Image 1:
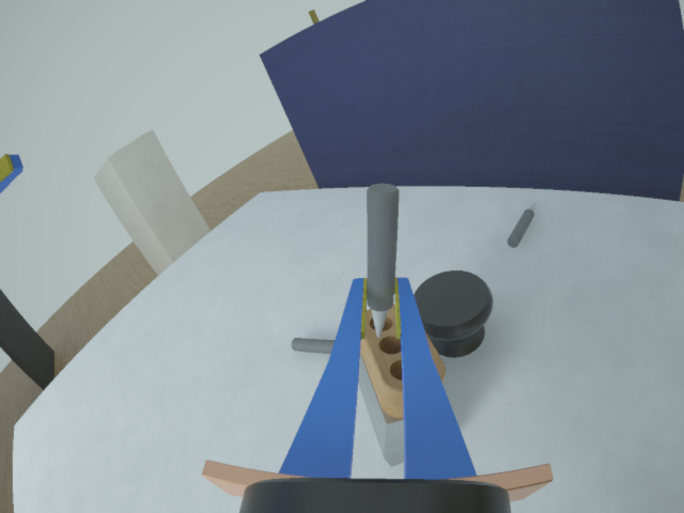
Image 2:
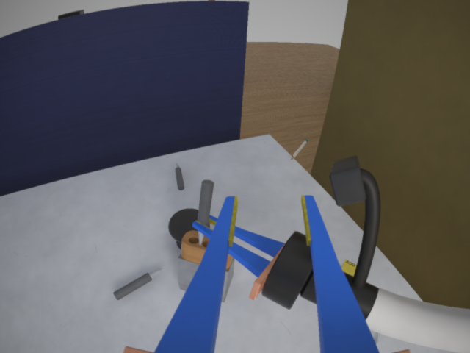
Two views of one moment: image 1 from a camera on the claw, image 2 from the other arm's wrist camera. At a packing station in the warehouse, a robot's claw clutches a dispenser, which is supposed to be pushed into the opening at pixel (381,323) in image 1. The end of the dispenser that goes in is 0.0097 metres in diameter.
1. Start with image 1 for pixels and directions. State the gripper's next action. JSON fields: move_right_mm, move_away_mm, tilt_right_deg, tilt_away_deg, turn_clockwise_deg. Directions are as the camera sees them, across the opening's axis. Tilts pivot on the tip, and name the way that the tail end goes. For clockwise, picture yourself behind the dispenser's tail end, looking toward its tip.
{"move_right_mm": 1.3, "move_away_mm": 10.9, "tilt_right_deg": -2, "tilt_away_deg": 1, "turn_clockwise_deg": 0}
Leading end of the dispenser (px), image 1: (378, 336)
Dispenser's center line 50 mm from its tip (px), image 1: (381, 259)
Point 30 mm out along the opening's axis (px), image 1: (381, 280)
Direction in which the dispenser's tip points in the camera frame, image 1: [0.05, 0.85, 0.53]
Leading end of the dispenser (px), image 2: (200, 244)
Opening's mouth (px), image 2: (193, 240)
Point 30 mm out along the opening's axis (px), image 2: (195, 220)
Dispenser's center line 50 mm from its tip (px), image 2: (204, 209)
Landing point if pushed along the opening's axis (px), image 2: (200, 244)
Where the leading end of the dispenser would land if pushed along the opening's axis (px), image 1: (378, 336)
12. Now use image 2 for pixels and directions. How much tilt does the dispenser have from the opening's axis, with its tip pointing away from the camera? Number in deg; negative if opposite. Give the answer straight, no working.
-1
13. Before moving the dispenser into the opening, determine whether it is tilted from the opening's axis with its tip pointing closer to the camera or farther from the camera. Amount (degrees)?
Closer, 1°
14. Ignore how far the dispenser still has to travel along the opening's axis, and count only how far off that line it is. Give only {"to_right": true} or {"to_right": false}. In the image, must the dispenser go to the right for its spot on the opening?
{"to_right": false}
